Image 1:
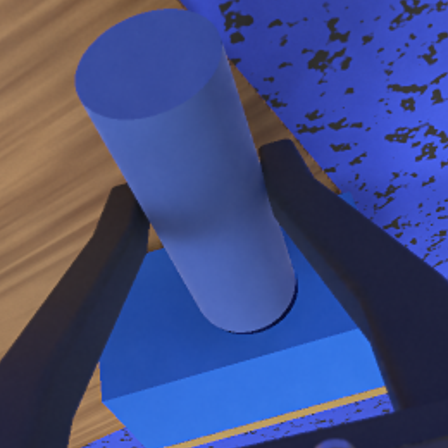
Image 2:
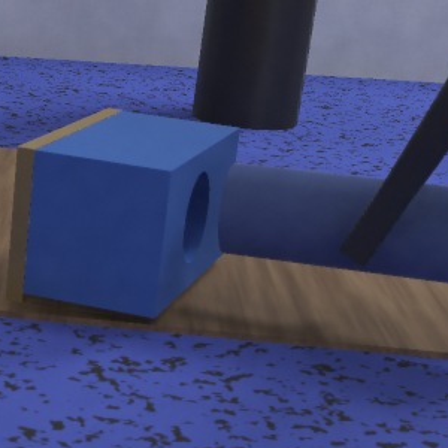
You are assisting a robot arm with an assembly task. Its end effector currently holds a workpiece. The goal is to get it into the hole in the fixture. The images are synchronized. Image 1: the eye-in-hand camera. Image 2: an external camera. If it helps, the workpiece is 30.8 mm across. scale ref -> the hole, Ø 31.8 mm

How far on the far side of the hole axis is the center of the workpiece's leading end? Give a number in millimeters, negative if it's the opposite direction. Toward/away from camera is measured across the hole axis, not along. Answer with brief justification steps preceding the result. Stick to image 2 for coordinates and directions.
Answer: Image 2: leading end at x=229, y=208, hole at x=196, y=217
Image 1: leading end at x=244, y=284, hole at x=248, y=288
Let g be the gap along the axis, d the offset away from image 2's camera, and s the offset downward in image 2
s ≈ -4.9 mm
In image 2 it looks 10.5 mm out along the axis: 0.97 g + 0.22 d = 10.5
In image 1 it looks -0.7 mm across the axis (right is positive): -0.93 d + 0.36 s = -0.7
Solving: g = 11.1 mm, d = -1.1 mm
Final answer: -1.1

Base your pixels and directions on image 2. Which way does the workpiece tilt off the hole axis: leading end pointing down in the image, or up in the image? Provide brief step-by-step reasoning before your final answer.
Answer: Leading end at x=229, y=208
50 mm back along its center line: x=379, y=226
If it were straight, that would be at x=378, y=232
The difference has a component of 5.9 px up in the image
At about 3.08 px/mm, that's 5.9 / 3.08 = 1.9 mm
Its back end leans asin(1.9 / 50) = 2° that way, so its leading end points down in the image
Final answer: Down
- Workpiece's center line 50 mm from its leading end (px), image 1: x=203, y=190
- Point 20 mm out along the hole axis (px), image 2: x=253, y=226
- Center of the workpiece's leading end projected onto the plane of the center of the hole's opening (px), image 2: x=198, y=203
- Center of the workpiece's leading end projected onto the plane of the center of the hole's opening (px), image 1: x=251, y=301

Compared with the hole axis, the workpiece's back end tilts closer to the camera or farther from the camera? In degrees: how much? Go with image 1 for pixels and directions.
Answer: Closer, 2°

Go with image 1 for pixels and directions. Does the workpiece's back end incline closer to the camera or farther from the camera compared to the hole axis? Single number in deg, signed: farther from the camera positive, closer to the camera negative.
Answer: -2
